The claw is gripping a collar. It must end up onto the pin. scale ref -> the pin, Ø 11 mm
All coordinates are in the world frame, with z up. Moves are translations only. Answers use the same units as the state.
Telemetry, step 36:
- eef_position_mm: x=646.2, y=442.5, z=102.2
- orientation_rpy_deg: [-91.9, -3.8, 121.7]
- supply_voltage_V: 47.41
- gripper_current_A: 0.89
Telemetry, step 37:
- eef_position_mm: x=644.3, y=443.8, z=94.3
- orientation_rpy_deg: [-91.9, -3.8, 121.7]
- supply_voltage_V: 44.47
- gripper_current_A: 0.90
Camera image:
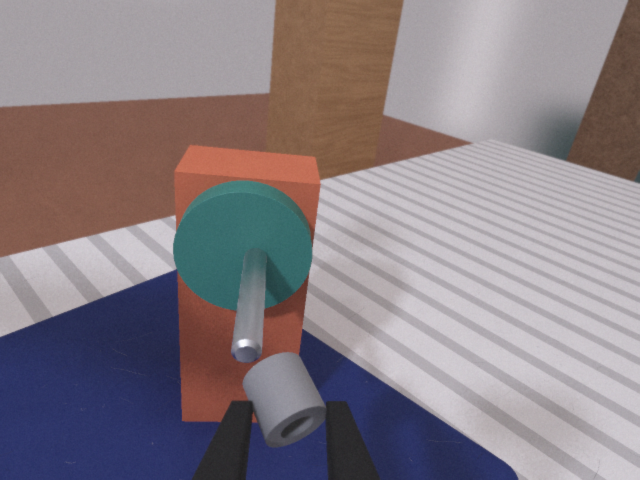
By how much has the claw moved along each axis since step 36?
x=-1.9, y=1.3, z=-7.9
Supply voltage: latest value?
44.47 V
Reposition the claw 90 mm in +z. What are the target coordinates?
x=644.3, y=443.8, z=184.3
